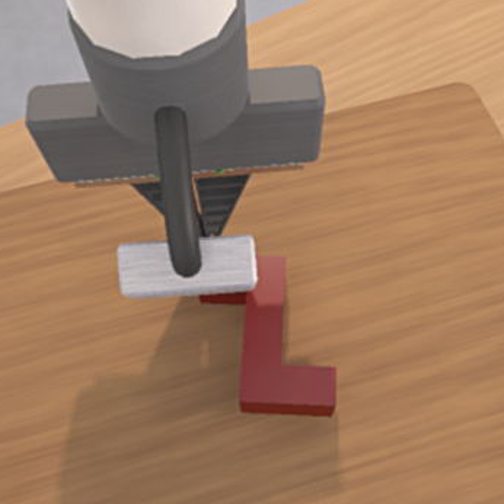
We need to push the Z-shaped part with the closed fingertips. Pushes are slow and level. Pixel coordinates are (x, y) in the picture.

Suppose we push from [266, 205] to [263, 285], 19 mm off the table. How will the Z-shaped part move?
It slides along with almost no turn.

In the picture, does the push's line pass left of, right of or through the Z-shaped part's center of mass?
Through it

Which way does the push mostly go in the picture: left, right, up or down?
down
